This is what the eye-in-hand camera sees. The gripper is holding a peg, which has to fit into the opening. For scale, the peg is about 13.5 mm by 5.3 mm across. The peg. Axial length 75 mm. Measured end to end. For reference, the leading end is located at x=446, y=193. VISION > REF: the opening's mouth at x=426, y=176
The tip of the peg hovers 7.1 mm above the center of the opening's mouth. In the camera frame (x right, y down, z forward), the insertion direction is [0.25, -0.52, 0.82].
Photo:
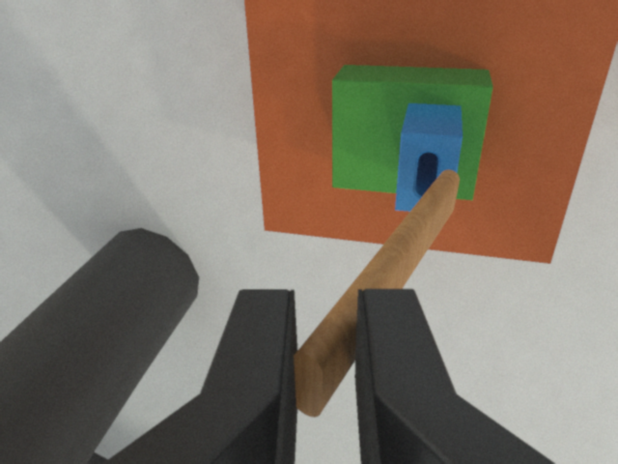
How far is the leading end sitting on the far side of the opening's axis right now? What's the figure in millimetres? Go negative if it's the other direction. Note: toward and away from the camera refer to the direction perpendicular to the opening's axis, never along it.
2

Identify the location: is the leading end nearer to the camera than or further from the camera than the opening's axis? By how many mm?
Further, 2 mm

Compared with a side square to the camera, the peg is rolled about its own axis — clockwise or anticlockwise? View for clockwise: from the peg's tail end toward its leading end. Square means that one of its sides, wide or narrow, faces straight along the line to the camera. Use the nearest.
Anticlockwise

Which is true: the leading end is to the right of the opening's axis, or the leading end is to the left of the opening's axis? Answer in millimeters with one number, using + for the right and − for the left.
6

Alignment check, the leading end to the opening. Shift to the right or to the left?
Left

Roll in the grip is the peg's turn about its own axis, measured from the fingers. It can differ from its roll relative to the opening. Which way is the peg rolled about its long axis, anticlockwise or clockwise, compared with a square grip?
Clockwise

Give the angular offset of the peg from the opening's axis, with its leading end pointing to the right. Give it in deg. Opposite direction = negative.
15

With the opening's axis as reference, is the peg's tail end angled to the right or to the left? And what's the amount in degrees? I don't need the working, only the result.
Left, 15 deg

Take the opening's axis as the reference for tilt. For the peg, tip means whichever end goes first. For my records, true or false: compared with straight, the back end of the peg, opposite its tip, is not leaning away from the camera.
True

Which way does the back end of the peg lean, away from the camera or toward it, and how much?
Toward the camera, 2 degrees.

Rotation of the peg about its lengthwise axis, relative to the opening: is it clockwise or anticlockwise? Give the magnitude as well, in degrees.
Clockwise, 2 deg

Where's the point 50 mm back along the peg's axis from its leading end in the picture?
x=372, y=295

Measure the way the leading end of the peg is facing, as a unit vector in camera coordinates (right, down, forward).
[0.50, -0.45, 0.74]

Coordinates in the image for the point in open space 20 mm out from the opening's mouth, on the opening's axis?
x=423, y=210

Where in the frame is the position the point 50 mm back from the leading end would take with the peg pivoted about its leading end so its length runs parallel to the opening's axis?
x=443, y=316

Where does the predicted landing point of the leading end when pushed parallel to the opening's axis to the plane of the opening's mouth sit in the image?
x=446, y=181
